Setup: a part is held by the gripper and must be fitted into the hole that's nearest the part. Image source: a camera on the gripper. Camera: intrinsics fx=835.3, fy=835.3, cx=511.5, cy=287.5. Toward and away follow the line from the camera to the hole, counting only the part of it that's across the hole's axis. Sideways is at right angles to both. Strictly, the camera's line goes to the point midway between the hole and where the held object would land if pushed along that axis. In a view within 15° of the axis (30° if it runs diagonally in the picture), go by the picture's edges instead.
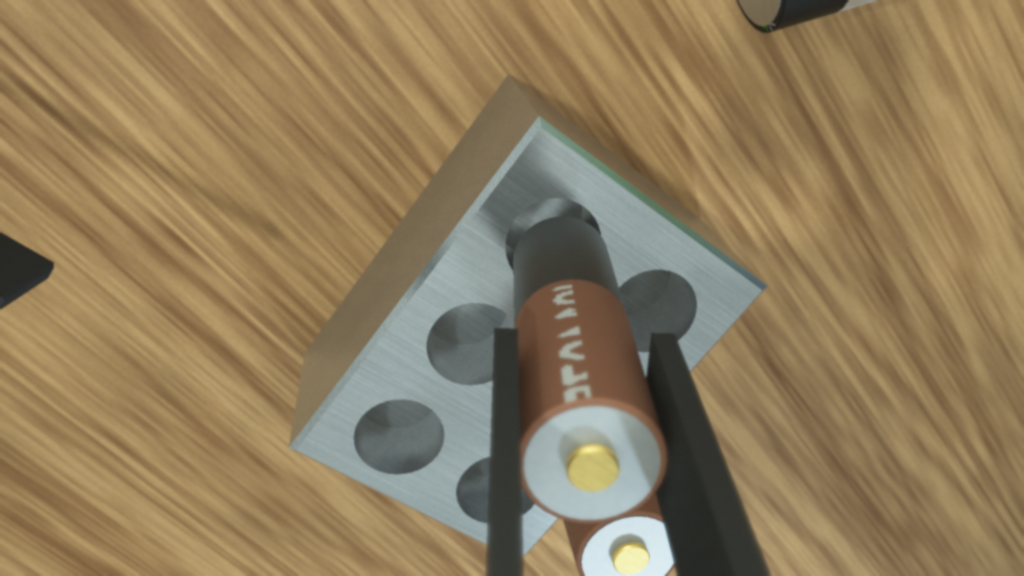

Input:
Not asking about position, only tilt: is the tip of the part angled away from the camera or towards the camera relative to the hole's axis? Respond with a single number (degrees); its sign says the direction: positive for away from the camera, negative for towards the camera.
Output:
4
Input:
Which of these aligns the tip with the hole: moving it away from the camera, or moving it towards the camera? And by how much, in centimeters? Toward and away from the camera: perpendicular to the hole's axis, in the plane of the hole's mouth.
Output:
0.03 cm towards
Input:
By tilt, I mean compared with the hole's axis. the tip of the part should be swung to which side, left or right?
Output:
left
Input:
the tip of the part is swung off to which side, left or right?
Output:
right
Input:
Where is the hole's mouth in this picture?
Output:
(553, 244)
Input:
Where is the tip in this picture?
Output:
(560, 261)
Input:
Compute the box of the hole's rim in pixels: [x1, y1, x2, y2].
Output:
[505, 198, 601, 288]
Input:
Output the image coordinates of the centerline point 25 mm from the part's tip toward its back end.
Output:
(569, 318)
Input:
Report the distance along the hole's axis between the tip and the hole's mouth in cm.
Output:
0.75 cm
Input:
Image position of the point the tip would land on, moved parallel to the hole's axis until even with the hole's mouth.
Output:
(553, 246)
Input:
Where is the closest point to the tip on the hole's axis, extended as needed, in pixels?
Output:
(560, 259)
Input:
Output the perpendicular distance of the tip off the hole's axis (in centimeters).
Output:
0.03
